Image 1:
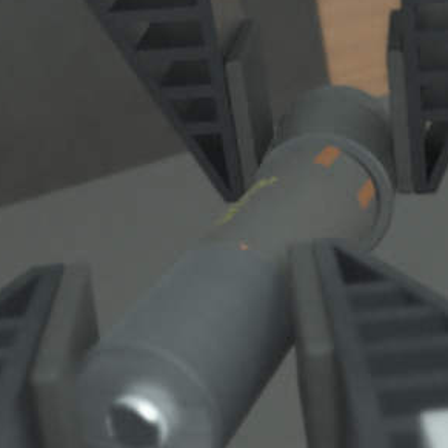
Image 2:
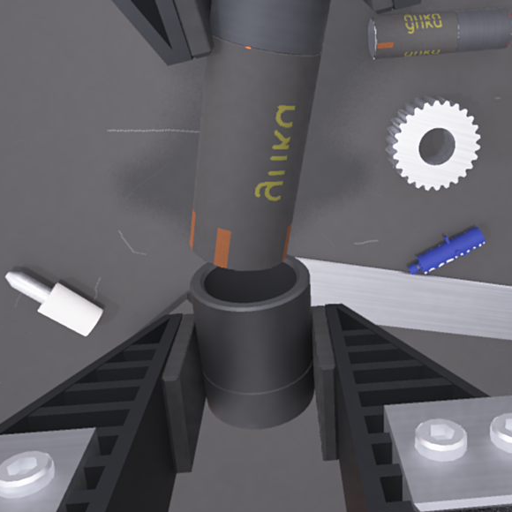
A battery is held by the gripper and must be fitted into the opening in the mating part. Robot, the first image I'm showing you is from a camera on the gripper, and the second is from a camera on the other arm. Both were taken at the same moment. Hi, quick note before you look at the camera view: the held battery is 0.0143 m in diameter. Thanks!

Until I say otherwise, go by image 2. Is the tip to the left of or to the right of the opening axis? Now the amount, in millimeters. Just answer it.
1.3 mm left
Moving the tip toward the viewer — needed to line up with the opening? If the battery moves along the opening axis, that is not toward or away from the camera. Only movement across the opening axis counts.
no
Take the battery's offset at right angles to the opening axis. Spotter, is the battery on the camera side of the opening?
Yes
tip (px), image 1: (322, 197)
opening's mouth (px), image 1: (321, 202)
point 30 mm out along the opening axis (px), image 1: (292, 309)
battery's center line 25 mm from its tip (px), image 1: (249, 286)
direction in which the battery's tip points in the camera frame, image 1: [0.31, -0.34, 0.89]
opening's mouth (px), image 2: (250, 276)
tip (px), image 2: (238, 248)
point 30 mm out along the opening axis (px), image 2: (232, 84)
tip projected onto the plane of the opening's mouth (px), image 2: (242, 287)
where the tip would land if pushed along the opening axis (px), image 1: (327, 177)
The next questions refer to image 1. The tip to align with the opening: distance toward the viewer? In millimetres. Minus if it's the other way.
-3.6
